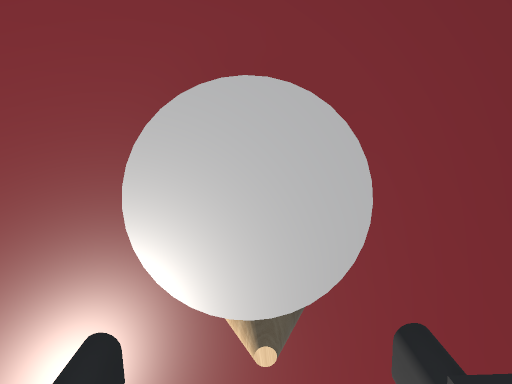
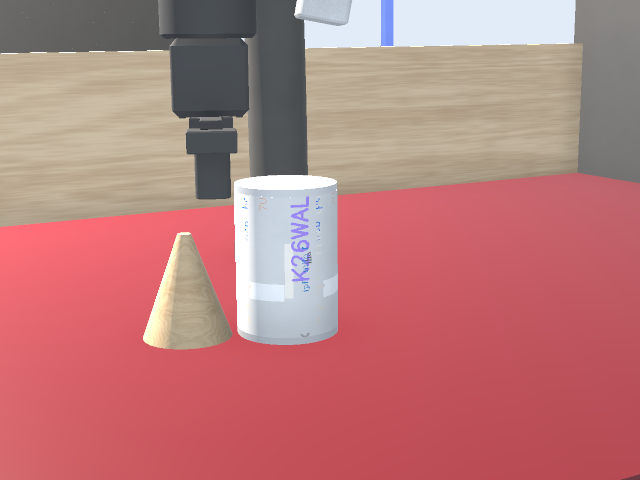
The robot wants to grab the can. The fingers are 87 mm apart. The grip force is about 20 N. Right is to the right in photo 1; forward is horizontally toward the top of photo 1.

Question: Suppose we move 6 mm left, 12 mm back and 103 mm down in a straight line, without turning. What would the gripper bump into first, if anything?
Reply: The can
